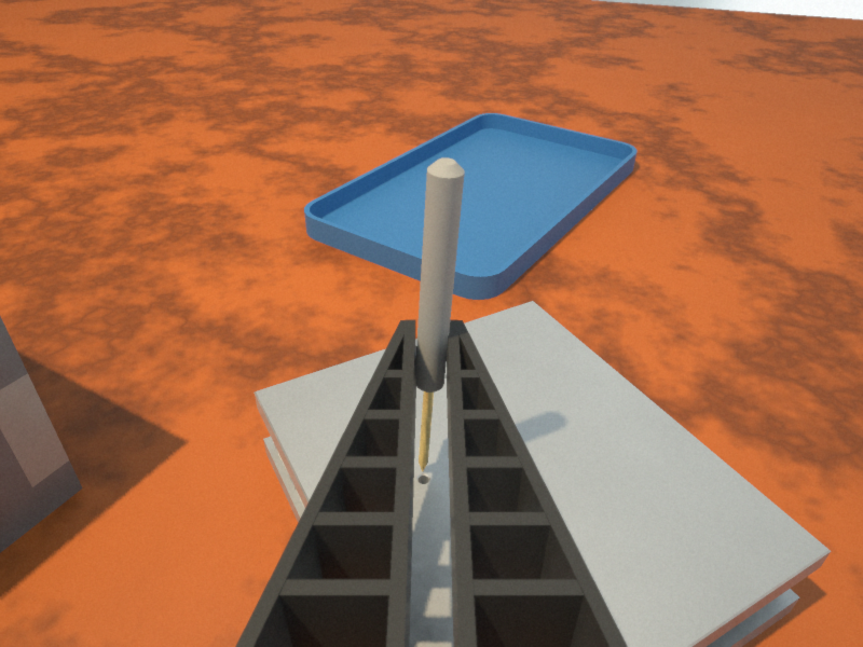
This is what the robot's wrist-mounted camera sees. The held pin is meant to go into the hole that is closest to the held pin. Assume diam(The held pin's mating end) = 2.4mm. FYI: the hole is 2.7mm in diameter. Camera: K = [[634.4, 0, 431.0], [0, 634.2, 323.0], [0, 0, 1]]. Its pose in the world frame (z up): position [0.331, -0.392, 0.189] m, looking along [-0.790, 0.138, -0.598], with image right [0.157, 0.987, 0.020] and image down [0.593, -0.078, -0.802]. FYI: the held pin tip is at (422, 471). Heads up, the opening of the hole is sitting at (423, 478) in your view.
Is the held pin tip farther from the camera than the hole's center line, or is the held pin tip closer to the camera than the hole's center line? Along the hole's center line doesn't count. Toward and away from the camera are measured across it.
farther

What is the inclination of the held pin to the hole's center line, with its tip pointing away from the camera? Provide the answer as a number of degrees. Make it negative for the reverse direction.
0

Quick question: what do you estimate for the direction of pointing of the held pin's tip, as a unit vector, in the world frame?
[0.00, -0.04, -1.00]

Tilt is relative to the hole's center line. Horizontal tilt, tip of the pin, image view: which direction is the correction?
Right

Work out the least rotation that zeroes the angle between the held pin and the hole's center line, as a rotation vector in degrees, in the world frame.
[2, 0, 0]

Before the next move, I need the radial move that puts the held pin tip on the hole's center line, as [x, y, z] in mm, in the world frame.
[2.3, -0.1, 0.0]

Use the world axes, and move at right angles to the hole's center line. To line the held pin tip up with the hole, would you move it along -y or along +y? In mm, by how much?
0 mm
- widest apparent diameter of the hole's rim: 11 px
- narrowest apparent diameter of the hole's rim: 9 px
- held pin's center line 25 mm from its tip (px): (428, 397)
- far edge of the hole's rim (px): (423, 474)
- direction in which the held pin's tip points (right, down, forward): [-0.06, 0.80, 0.59]
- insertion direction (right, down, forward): [-0.02, 0.80, 0.60]
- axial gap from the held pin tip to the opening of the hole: 0 mm
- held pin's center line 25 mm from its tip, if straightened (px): (423, 398)
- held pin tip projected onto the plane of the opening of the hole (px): (422, 471)
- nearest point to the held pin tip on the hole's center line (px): (423, 478)
